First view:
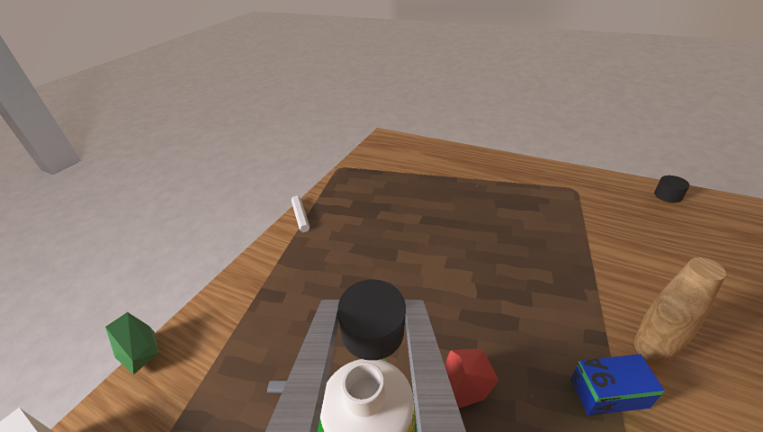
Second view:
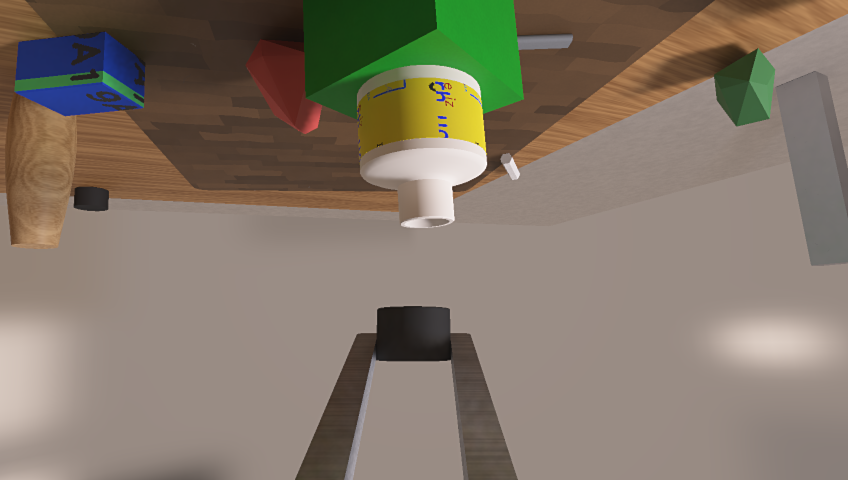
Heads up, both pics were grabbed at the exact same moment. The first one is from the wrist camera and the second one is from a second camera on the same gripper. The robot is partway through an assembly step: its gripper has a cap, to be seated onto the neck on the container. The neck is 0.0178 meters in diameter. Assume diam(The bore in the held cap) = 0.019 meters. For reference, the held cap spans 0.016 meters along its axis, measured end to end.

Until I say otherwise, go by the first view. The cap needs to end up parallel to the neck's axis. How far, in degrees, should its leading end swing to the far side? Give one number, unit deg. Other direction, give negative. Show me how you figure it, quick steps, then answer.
Leading end at (372, 330)
10 mm back along its center line: (372, 316)
If it were straight, that would be at (370, 314)
The difference has a component of 2.0 px to the near side
At about 2.3 px/mm, that's 2.0 / 2.3 = 0.9 mm
Its rear end leans asin(0.9 / 10) = 5° that way, so its leading end points to the far side
=> -5
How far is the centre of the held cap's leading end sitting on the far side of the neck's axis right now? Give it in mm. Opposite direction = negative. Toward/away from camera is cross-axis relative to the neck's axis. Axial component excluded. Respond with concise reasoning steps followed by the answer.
The first view: leading end at (372, 330), neck at (362, 381)
The second view: leading end at (413, 308), neck at (427, 223)
Let g be the gap along the axis, d the offset away from the first view's camera, and s the offset to the right in the first view
s ≈ 7.0 mm
In the first view it looks 16.5 mm out along the axis: 0.47 g + 0.88 d - 0.04 s = 16.5
In the second view it looks 27.6 mm out along the axis: 0.98 g + 0.19 d + 0.03 s = 27.6
Solving: g = 27.1 mm, d = 4.6 mm
=> 4.6
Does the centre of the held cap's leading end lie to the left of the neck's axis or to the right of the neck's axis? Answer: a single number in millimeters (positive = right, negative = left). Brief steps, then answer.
Leading end at (372, 330), neck at (362, 381)
Gap along the axis ≈ 27.1 mm
Pushed straight on, it lands at (377, 368)
Its miss has a component of 16.9 px right
Scale that way ≈ 2.41 px/mm
Offset = 16.9 / 2.41 = 7.0 mm
=> 7.0
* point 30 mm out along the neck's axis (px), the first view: (354, 340)
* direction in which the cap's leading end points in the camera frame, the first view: [0.00, 0.72, 0.69]
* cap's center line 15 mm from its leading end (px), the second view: (413, 356)
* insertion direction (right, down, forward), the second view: [-0.06, -0.99, 0.15]
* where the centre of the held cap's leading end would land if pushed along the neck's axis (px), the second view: (408, 227)
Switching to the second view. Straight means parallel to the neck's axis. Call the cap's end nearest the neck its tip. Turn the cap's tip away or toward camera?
toward
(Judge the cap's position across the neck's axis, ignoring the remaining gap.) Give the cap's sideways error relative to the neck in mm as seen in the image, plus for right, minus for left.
-6.1 mm
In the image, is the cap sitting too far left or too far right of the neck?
Left
